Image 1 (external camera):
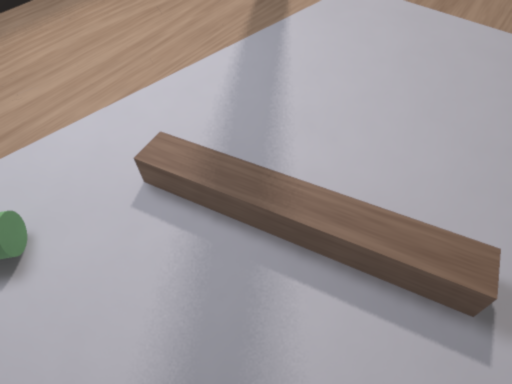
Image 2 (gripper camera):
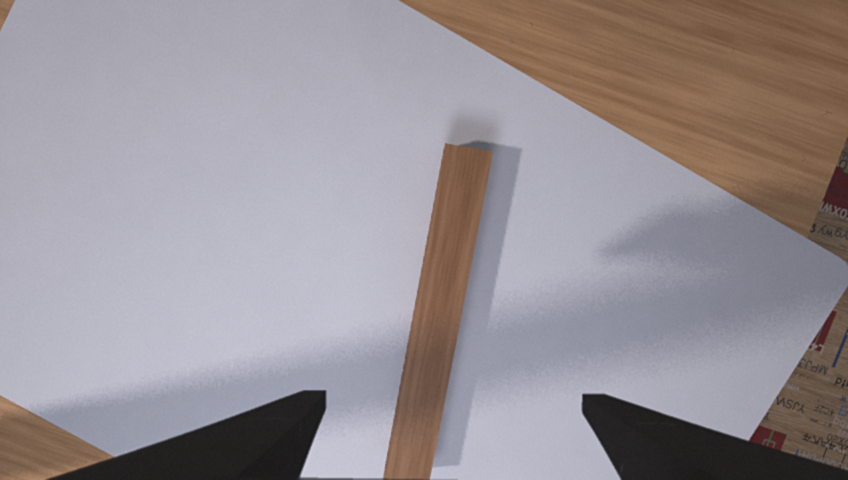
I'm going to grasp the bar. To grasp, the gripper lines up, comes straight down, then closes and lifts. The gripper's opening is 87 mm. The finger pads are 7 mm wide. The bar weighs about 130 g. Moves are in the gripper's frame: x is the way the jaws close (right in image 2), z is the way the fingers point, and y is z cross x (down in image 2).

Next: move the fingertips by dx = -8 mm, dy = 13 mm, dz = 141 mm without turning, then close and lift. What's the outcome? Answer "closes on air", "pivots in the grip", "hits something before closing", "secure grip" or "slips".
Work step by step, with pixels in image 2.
Open fingertips: (363, 325) and (492, 326)
Their height above the table: 33 mm
Way in: clear.
Between the pads: nothing. They close 6 mm short of it.
Answer: closes on air

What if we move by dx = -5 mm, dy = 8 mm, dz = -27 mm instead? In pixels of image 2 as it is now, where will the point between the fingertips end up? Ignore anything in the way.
(443, 470)

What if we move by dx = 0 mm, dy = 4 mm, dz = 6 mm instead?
(452, 404)

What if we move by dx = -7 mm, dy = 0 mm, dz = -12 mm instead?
(433, 417)

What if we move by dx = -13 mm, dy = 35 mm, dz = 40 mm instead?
(418, 437)

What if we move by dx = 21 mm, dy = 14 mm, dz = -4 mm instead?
(515, 449)

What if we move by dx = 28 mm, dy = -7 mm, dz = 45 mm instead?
(510, 342)
